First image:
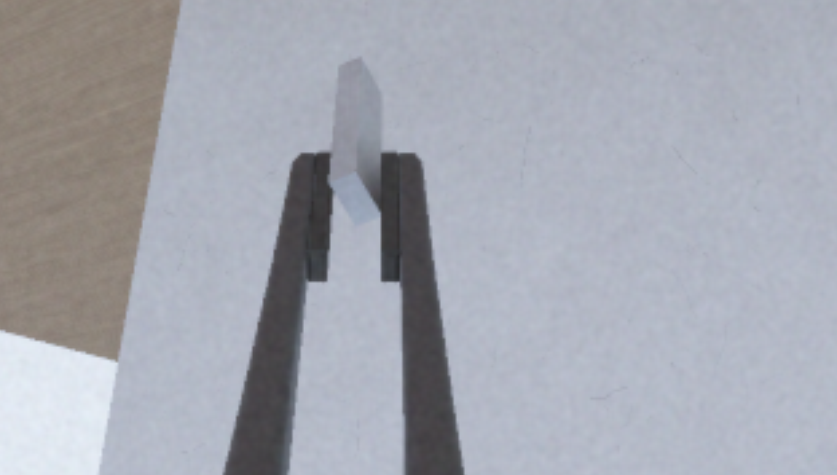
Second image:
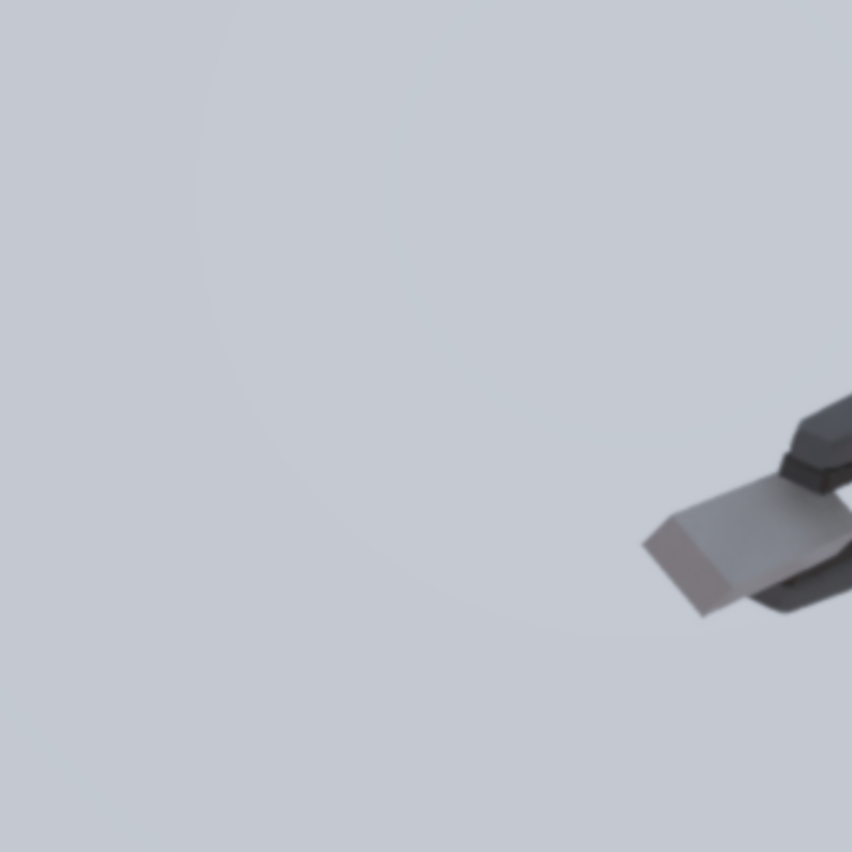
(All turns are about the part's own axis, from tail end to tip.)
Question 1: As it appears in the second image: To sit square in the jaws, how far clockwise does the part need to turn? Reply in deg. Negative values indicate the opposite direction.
-26

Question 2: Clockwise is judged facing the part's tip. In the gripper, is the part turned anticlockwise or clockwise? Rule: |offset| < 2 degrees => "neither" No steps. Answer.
Clockwise

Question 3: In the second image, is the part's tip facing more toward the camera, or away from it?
Toward

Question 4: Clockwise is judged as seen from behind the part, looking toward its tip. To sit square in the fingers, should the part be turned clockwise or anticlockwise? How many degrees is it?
Clockwise, 26 degrees

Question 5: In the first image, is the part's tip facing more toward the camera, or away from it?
Away

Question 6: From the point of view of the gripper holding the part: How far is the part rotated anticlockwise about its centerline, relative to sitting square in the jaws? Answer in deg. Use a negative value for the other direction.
26
